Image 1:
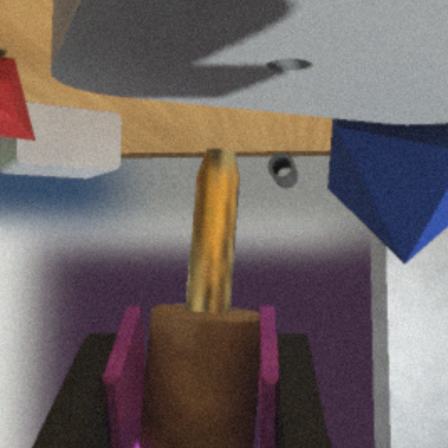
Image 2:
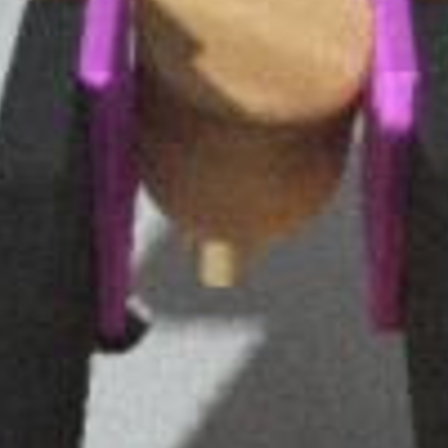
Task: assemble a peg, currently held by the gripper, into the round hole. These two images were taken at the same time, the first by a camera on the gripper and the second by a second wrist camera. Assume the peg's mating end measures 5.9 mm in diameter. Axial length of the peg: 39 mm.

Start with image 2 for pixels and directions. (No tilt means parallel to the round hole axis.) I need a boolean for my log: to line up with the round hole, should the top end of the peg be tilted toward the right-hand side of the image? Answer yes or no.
no
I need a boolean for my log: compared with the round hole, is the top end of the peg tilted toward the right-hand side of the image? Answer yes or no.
yes
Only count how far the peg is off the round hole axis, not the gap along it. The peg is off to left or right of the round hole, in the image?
Right
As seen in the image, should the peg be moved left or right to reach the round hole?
Left
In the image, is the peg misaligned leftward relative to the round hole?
No
